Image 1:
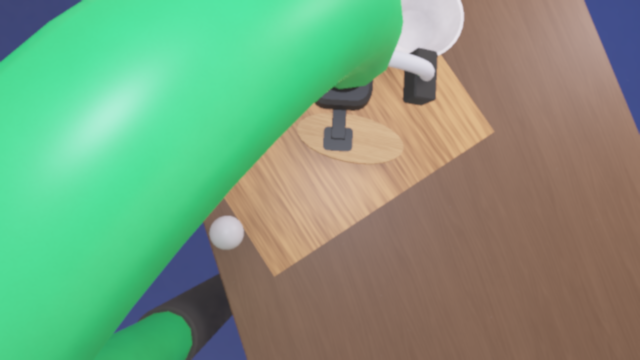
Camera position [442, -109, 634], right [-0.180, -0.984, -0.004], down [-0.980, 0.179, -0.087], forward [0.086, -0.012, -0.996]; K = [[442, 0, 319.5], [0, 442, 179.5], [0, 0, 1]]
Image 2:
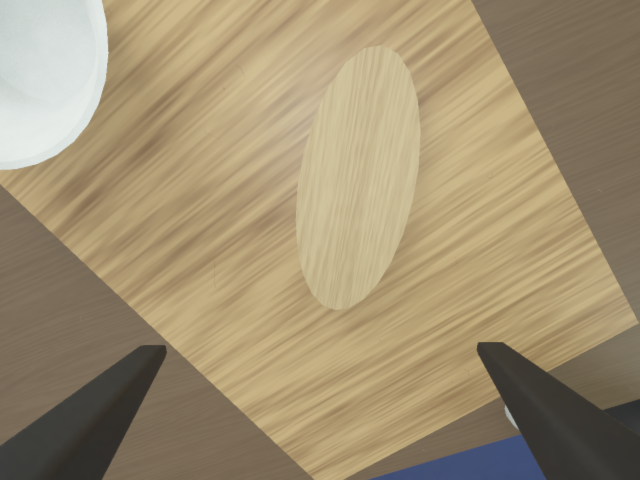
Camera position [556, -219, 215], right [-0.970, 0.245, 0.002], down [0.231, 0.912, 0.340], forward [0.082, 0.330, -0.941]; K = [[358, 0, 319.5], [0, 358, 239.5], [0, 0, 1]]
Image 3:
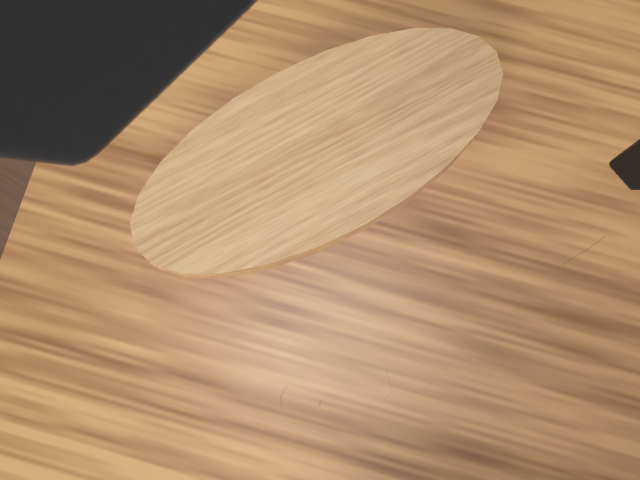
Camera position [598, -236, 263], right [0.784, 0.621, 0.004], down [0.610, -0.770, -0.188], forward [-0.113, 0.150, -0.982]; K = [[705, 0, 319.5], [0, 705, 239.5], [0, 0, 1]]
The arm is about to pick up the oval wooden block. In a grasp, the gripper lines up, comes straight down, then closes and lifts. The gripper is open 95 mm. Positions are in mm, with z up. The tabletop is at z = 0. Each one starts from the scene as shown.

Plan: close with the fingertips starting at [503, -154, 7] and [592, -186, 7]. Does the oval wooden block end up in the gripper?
Yes

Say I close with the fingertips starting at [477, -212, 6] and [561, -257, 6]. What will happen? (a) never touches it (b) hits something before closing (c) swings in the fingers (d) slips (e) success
d

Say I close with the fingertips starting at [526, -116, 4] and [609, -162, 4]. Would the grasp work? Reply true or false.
true

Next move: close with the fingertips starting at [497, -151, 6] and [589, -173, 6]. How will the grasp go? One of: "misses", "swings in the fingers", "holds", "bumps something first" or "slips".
holds

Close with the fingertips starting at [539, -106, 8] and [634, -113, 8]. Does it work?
No.

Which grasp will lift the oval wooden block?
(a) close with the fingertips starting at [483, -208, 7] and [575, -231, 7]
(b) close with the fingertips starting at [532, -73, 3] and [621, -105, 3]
(a)

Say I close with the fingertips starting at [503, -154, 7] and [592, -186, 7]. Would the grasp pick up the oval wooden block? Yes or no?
Yes

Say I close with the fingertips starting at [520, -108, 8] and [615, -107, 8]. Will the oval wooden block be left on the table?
Yes.

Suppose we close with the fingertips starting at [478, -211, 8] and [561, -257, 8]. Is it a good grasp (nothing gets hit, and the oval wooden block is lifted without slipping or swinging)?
No.

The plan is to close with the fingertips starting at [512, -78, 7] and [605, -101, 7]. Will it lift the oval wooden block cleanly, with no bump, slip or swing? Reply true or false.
false

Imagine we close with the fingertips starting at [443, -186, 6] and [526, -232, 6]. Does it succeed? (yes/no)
no
